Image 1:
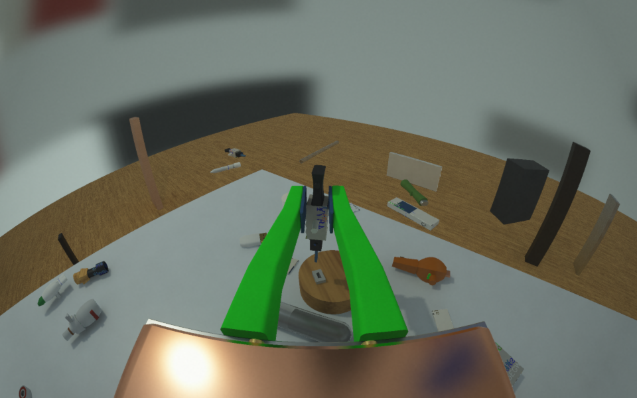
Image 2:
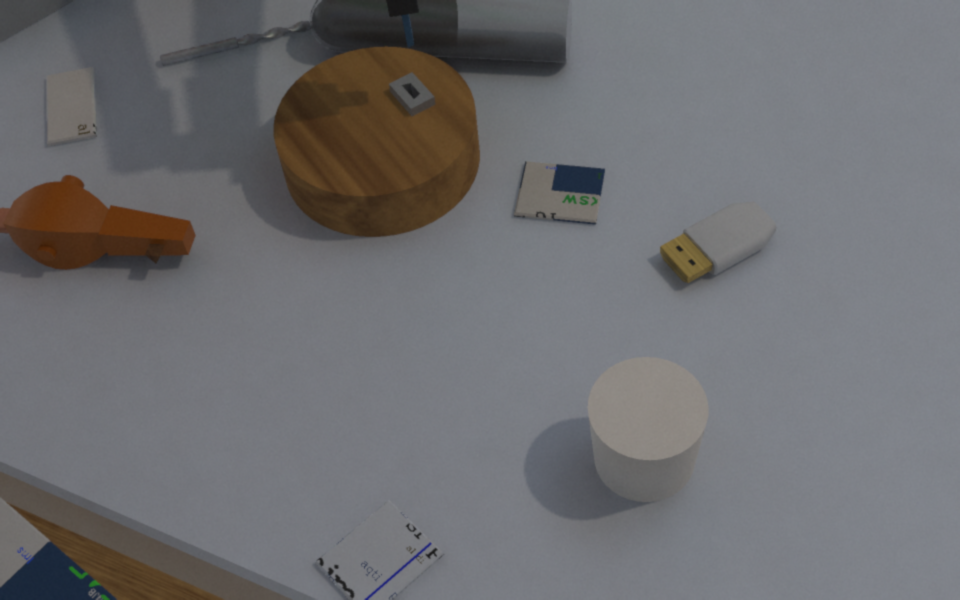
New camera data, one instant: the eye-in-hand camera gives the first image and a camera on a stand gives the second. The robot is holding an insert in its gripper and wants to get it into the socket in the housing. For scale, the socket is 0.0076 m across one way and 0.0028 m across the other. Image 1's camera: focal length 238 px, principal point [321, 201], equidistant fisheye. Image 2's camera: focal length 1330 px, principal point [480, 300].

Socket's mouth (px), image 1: [318, 275]
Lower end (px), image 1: [316, 259]
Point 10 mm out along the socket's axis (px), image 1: [318, 267]
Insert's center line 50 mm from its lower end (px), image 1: [317, 208]
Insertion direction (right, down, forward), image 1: [0.00, 0.86, 0.52]
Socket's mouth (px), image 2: [411, 90]
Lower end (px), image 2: [410, 39]
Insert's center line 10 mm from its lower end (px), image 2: [405, 15]
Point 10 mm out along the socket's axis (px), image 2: [408, 66]
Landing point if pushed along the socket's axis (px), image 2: [417, 87]
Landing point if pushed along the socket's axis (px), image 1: [316, 275]
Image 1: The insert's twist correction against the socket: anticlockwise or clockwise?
The twist correction is anticlockwise.
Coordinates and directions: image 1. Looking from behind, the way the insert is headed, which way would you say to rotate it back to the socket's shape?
Counterclockwise.
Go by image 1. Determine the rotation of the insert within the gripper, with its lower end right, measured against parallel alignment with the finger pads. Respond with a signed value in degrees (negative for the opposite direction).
-2
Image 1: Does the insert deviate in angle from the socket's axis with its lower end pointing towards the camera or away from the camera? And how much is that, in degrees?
Towards, 1°
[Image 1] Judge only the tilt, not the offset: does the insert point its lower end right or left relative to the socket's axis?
Left
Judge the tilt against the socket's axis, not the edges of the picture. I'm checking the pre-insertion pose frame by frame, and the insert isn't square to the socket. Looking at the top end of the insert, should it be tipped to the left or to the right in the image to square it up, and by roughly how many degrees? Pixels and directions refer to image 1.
To the left, about 2°
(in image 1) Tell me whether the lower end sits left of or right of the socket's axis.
Left
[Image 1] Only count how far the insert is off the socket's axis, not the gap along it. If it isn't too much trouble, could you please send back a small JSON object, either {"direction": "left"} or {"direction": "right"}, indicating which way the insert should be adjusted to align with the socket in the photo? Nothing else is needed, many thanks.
{"direction": "right"}
